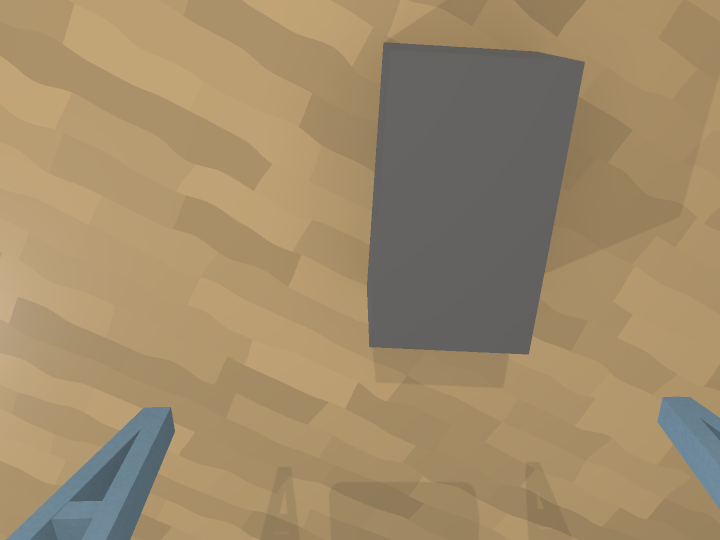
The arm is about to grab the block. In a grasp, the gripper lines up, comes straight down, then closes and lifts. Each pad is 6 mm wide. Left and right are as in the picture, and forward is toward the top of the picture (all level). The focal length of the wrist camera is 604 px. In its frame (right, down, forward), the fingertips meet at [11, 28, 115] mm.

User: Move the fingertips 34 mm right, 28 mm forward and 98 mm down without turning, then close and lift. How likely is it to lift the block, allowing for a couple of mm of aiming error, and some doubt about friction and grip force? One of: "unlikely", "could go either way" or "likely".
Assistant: likely
